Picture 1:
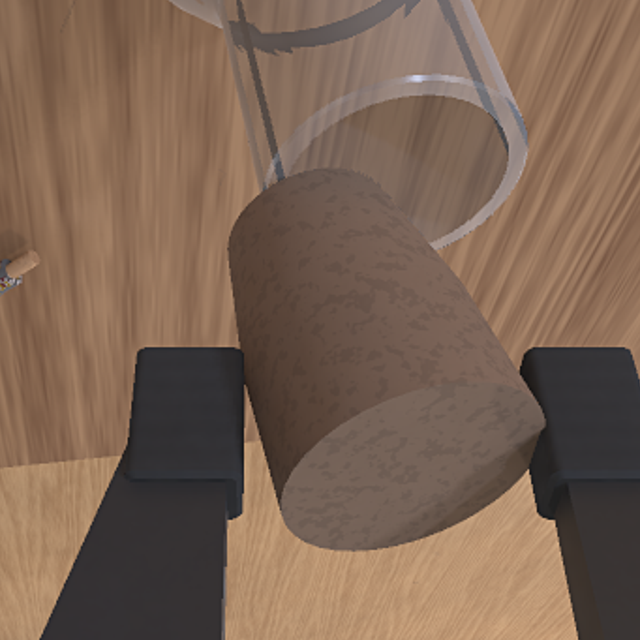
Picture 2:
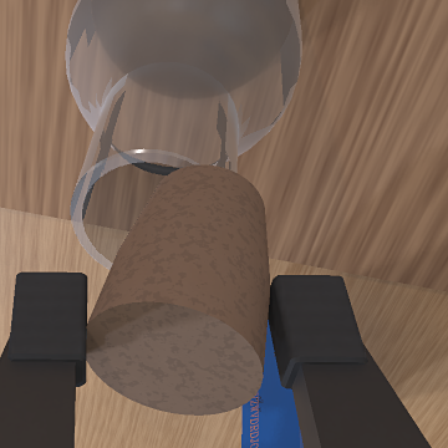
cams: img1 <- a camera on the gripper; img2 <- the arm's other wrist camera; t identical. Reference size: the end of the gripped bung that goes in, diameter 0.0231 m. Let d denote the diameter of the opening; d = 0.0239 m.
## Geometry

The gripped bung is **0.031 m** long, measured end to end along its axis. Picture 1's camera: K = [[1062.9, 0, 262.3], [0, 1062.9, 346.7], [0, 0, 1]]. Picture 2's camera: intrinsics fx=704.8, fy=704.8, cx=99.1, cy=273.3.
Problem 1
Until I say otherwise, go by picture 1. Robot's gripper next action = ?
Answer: Tilt the gripped bung's back end 7 degrees to the left and 5 degrees away from the viewer, pivoting on its leading end. Shift the gripped bung 10.2 mm to the right and 2.5 mm toward the viewer. Then guide it straight in.
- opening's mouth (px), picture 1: (396, 182)
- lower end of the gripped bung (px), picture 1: (310, 235)
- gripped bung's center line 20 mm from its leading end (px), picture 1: (372, 376)
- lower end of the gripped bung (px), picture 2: (208, 209)
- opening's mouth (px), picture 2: (150, 222)
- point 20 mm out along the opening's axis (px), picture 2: (135, 302)
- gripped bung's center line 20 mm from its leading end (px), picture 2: (185, 300)
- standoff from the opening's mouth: 1.4 mm
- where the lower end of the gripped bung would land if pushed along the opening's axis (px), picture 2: (208, 204)
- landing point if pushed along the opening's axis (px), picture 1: (307, 225)

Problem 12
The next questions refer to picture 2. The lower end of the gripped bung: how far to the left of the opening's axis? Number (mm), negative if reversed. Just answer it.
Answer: -9.1

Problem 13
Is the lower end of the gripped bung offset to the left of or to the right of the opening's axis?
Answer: right
